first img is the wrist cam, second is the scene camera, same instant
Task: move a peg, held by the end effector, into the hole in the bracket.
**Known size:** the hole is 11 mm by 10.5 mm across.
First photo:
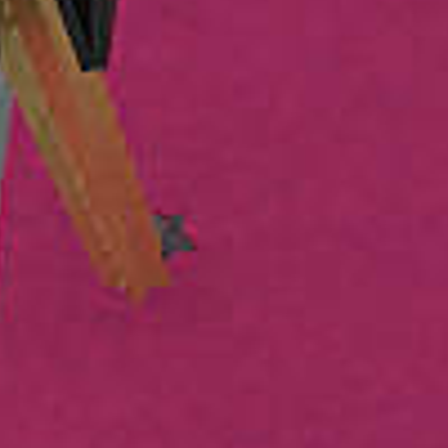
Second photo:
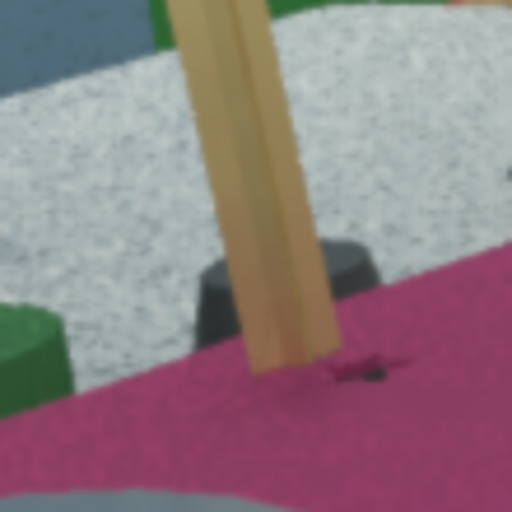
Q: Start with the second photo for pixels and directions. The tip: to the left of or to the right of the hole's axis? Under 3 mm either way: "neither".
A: left
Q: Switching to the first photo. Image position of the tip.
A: (137, 273)
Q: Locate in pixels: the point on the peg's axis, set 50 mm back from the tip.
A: (74, 113)
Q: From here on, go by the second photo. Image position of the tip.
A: (293, 361)
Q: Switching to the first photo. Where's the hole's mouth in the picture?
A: (161, 235)
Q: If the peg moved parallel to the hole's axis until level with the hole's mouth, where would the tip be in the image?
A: (138, 280)
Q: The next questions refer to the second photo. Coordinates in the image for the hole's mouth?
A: (364, 369)
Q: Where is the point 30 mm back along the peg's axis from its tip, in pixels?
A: (232, 92)
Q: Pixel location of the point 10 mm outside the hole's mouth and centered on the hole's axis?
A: (350, 283)
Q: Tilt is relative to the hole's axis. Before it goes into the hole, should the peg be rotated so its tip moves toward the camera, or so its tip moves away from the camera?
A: It should be rotated so its tip moves away from the camera.
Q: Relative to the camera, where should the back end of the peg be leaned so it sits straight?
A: Toward the camera
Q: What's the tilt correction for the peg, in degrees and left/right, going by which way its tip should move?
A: 3° left
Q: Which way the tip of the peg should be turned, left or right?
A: It should be turned to the left.
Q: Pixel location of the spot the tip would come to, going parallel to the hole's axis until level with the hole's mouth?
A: (297, 386)
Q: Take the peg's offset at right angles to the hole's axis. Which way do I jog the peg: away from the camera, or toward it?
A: away
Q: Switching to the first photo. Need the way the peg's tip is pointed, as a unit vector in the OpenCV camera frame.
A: [-0.03, 0.41, 0.91]
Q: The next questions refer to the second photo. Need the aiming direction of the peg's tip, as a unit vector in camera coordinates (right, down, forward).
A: [0.16, 0.96, 0.23]
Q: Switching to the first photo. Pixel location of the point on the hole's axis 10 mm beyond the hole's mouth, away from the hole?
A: (158, 208)
